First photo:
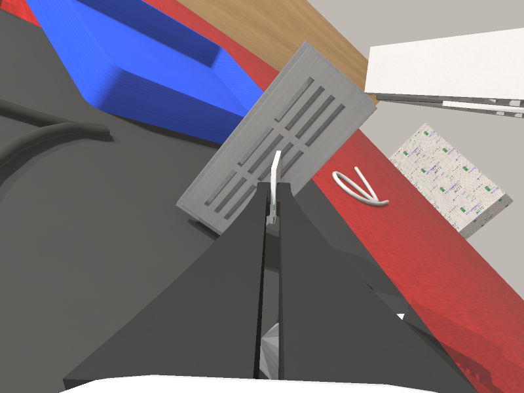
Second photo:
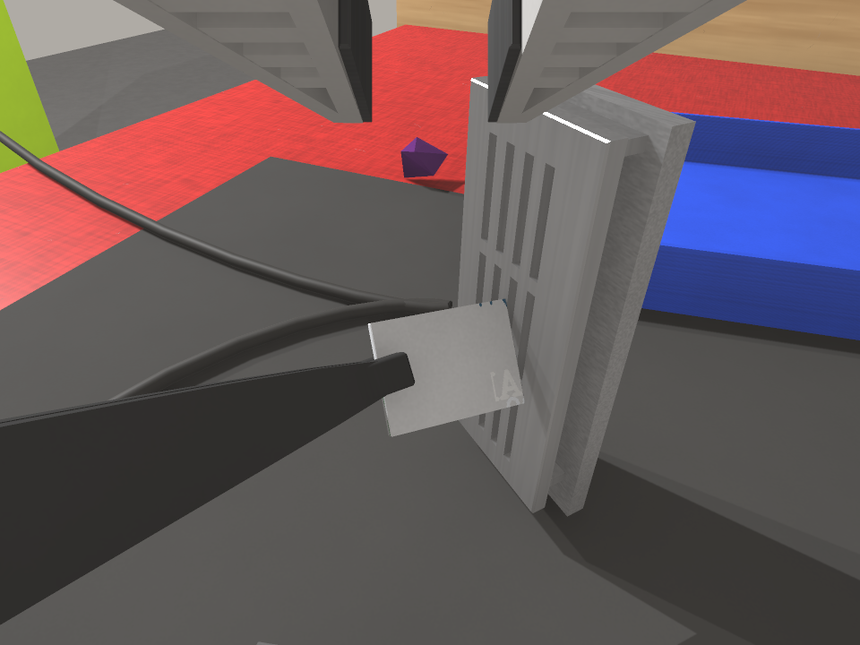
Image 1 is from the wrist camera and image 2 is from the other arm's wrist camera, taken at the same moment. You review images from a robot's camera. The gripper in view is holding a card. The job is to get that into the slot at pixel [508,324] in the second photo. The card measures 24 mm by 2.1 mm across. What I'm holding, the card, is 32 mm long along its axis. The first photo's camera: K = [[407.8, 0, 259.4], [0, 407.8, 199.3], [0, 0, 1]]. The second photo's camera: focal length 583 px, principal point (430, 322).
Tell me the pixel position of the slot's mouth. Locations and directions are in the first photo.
(275, 162)
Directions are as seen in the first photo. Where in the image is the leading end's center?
(278, 175)
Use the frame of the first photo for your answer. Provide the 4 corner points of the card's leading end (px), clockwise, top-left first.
(276, 150), (281, 150), (279, 198), (275, 198)
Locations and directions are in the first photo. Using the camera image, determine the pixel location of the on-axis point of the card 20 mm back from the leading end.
(275, 187)
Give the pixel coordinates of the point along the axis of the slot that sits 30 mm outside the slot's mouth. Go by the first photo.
(274, 188)
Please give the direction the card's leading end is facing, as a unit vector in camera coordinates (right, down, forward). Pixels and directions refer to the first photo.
[0.11, -0.34, 0.94]
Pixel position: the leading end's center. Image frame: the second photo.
(513, 350)
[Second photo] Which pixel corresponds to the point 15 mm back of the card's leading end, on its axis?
(453, 363)
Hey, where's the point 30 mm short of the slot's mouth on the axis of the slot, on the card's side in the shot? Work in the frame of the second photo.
(390, 364)
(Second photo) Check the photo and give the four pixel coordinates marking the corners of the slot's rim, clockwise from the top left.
(510, 276), (517, 282), (506, 368), (500, 361)
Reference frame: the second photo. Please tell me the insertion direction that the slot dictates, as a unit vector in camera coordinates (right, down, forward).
[0.88, -0.28, 0.40]
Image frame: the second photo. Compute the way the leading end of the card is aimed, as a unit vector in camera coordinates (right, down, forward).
[0.93, -0.18, 0.33]
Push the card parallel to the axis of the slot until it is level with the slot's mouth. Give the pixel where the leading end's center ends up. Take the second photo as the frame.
(519, 348)
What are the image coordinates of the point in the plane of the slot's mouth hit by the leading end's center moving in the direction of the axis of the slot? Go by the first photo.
(278, 173)
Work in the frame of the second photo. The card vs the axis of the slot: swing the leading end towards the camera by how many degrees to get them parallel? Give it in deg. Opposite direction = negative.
-3
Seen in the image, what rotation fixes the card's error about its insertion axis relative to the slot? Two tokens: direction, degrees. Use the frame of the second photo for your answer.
clockwise 38
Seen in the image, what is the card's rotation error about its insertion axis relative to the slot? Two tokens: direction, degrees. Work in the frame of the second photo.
anticlockwise 38
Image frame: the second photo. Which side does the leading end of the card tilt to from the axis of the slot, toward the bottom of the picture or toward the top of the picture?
Down
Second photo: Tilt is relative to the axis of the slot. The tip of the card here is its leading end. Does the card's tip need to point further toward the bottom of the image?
No
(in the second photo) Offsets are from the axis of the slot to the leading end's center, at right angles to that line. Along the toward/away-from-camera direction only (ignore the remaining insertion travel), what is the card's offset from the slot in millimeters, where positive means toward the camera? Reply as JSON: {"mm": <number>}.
{"mm": 0.8}
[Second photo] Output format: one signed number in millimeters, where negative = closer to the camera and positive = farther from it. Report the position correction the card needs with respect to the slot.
0.8
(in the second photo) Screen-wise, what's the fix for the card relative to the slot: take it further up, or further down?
Take it further up on the screen.
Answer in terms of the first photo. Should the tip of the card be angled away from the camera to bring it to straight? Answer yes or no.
no
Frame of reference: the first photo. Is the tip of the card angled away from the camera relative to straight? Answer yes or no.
yes
